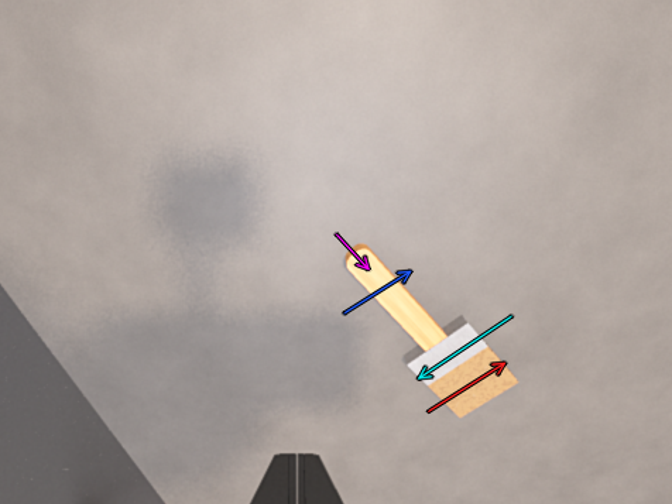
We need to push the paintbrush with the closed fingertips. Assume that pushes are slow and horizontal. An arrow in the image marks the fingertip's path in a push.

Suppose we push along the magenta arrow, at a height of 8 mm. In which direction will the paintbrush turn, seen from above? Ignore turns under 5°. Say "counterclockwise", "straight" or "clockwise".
straight
